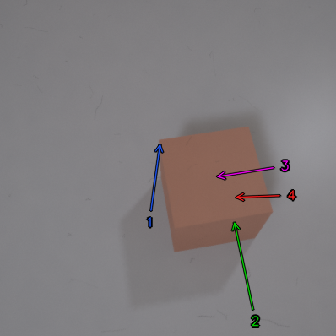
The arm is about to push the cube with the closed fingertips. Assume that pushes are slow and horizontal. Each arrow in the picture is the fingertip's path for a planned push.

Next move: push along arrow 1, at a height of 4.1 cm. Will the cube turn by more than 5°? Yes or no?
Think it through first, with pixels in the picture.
The push goes from (151, 210) to (159, 144).
In the picture, it goes mostly up.
The center of mass is at (209, 192). Projected to the push's height, it's at (212, 181).
The push's line passes left of the center of mass.
Pushing up, left of the center of mass, turns it clockwise.
Answer: Yes
